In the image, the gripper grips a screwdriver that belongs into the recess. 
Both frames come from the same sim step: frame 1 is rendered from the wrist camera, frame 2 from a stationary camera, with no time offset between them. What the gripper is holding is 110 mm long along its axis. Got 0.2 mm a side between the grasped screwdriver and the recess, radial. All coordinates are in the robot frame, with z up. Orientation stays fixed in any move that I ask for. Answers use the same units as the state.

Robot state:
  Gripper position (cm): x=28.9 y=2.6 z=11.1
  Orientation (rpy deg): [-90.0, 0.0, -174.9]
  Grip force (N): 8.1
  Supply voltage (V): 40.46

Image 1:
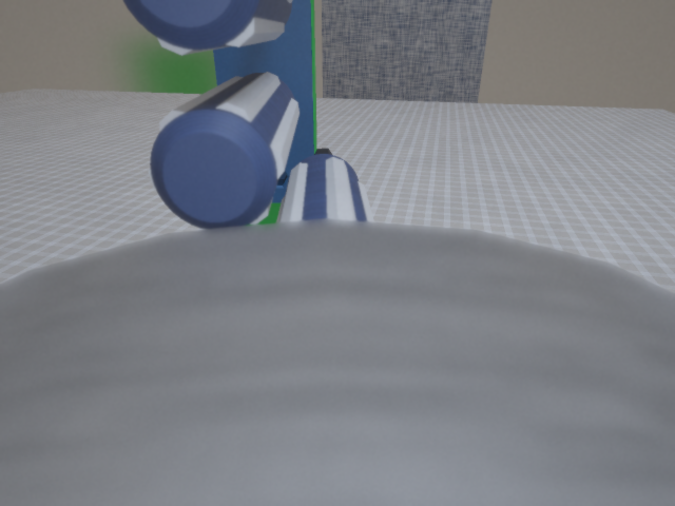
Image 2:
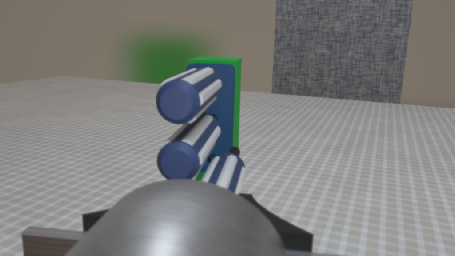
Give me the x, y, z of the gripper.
x=28.9 y=2.6 z=11.1
